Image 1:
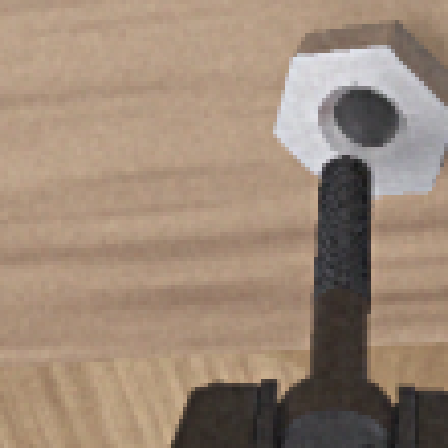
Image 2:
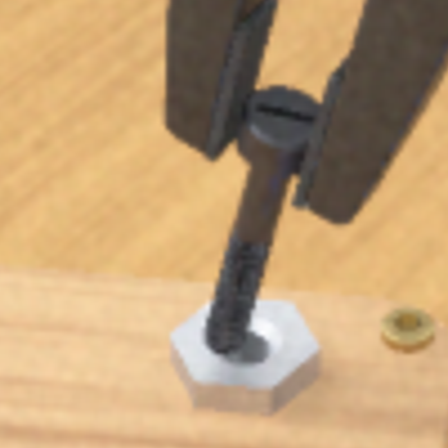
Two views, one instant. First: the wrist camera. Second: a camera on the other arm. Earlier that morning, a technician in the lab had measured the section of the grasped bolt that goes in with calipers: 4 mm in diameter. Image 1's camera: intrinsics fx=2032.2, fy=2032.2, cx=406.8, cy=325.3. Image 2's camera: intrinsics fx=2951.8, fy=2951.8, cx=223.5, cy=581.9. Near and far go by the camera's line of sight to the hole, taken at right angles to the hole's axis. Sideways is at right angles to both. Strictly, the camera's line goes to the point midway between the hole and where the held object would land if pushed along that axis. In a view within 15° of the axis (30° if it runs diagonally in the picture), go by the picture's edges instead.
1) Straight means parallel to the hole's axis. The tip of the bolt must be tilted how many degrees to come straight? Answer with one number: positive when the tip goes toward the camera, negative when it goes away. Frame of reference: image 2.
+8°
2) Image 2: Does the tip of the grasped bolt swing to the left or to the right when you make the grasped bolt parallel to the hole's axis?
Right
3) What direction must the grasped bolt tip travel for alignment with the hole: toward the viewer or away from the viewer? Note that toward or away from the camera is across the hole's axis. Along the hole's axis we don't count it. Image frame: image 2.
Away
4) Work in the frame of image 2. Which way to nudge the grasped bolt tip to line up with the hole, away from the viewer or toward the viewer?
Away
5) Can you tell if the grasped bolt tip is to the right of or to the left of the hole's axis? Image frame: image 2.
Left
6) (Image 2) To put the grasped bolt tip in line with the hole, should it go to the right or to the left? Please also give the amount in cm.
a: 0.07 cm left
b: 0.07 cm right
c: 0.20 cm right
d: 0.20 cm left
c
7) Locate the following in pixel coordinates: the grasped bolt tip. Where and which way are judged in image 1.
(345, 175)
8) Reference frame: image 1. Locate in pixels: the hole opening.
(362, 125)
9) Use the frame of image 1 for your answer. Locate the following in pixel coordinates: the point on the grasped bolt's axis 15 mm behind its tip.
(340, 308)
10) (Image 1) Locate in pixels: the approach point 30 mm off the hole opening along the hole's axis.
(231, 385)
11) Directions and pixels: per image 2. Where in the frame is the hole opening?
(244, 341)
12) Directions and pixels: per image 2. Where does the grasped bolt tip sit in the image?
(223, 340)
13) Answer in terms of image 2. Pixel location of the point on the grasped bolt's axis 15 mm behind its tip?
(254, 230)
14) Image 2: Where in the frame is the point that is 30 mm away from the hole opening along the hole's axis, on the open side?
(234, 78)
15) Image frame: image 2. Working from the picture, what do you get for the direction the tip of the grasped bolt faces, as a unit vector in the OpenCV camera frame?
[-0.18, 0.59, 0.79]
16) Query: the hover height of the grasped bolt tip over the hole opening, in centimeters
0.23 cm
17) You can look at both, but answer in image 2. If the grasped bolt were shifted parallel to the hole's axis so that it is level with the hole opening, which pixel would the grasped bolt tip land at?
(223, 358)
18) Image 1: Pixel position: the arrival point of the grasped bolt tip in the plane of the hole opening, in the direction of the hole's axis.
(354, 158)
